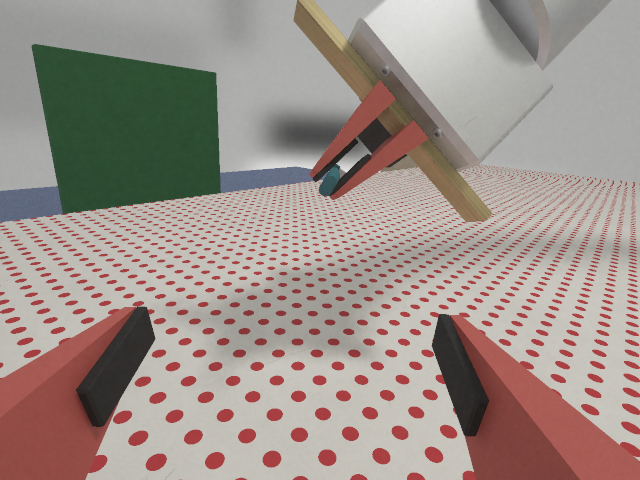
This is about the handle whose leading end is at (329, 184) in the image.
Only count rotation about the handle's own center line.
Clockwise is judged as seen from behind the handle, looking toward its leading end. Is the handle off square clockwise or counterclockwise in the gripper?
clockwise

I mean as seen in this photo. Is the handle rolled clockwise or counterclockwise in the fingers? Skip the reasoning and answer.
counterclockwise

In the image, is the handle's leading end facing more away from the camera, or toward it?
toward

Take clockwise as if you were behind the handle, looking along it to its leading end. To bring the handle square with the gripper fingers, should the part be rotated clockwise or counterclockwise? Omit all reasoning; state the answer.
counterclockwise

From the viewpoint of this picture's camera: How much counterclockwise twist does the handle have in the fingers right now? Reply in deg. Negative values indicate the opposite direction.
15
